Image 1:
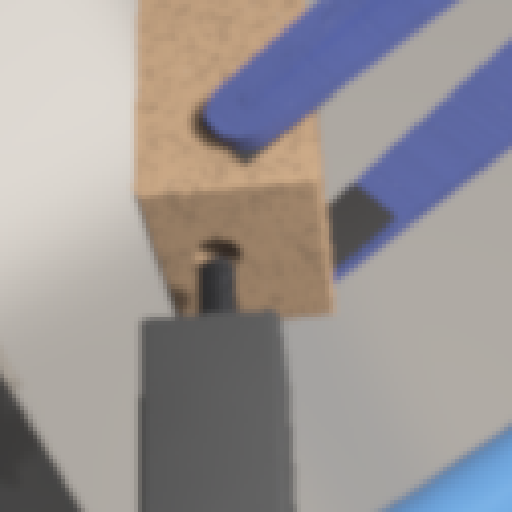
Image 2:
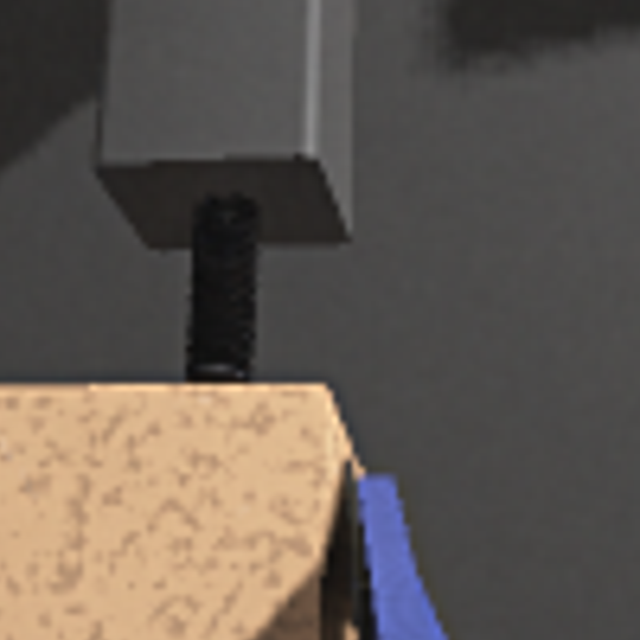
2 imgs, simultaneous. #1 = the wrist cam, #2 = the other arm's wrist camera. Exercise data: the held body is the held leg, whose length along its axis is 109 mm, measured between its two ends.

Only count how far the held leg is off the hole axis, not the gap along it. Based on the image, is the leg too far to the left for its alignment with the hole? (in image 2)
No
